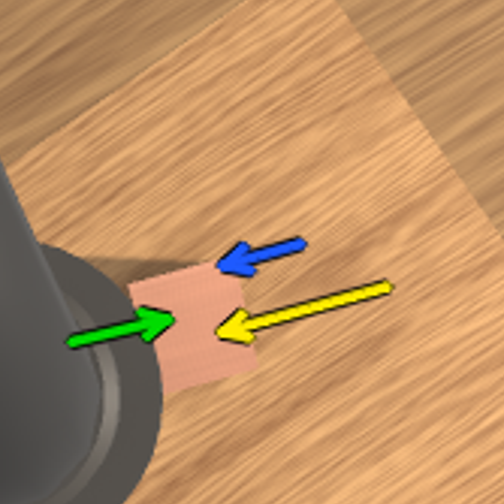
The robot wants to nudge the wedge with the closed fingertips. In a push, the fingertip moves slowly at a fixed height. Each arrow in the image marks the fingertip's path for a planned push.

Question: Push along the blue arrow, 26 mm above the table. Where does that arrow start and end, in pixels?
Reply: From (300, 244) to (224, 265)

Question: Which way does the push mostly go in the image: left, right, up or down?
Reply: left

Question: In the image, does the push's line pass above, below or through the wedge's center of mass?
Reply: Above it

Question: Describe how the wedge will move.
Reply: It slides, and turns counterclockwise by about 15° (seen from above).
